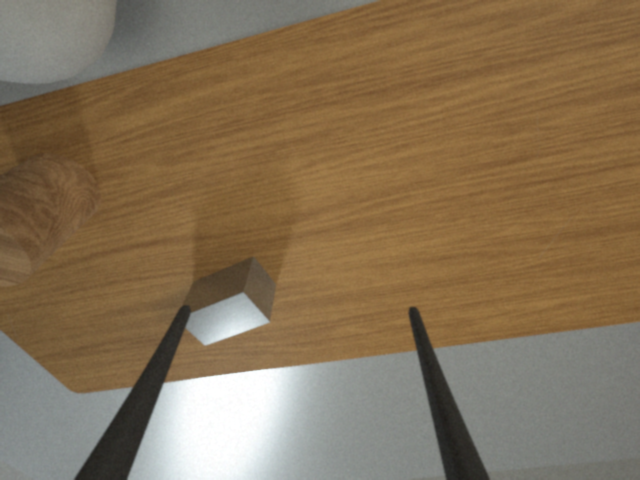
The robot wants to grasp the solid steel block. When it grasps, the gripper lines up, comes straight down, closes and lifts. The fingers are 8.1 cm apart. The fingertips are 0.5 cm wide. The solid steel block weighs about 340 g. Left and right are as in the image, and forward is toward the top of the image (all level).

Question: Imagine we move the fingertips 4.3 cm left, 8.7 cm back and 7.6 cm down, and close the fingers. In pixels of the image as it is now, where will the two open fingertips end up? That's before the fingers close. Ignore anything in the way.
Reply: [190, 314] and [306, 315]

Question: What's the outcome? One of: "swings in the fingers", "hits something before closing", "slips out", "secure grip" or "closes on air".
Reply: slips out

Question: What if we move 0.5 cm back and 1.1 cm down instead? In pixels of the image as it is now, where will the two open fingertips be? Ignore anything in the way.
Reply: [201, 296] and [401, 298]

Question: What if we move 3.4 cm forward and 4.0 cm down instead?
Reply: [203, 179] and [402, 179]

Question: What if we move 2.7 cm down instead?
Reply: [210, 262] and [396, 263]

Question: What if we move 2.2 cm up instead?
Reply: [168, 360] and [422, 363]
